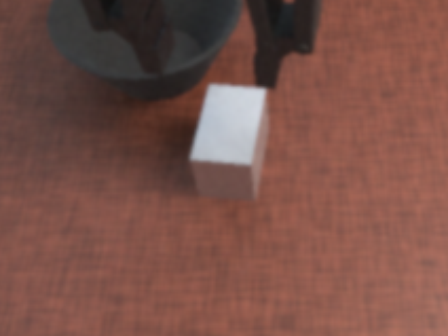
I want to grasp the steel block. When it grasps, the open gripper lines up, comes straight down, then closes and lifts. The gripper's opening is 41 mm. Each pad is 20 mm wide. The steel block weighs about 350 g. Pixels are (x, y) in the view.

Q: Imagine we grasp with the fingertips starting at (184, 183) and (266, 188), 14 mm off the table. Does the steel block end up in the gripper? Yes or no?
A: Yes
